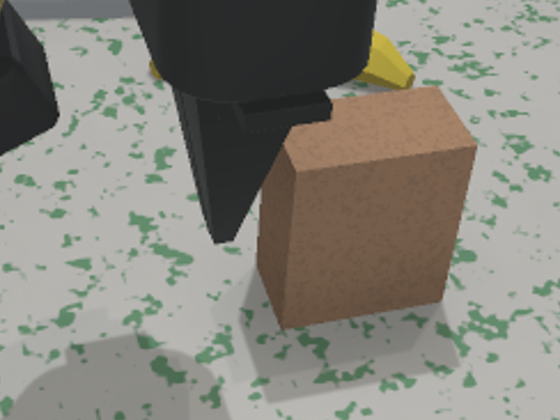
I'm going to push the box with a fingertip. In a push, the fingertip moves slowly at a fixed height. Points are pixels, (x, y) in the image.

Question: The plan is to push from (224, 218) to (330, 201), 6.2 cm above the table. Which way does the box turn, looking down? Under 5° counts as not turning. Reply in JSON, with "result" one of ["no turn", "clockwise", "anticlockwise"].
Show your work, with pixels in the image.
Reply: In the image, it goes mostly right.
The center of mass is at (358, 209). Projected to the push's height, it's at (365, 163).
The push's line passes below the center of mass.
Pushing right, below the center of mass, turns it counterclockwise.
Answer: {"result": "anticlockwise"}
